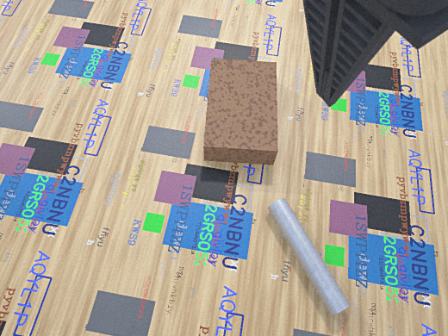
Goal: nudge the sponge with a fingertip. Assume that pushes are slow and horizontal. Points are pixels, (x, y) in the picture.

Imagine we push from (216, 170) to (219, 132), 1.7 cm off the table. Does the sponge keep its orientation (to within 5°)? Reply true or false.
false

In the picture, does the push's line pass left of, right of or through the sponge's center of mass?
Left of it

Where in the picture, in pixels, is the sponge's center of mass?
(241, 109)
